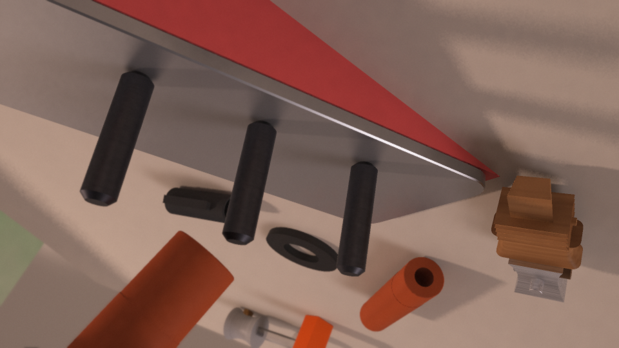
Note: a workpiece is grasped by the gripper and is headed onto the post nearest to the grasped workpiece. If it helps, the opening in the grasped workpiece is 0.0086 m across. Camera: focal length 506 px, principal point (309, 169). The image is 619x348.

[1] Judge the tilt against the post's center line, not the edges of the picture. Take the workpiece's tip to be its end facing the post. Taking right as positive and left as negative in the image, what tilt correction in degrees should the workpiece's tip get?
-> -29°
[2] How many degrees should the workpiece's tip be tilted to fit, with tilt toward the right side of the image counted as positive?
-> -29°
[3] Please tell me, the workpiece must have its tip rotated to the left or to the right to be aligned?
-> To the left.
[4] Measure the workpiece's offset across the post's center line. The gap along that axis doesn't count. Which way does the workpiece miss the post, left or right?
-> left
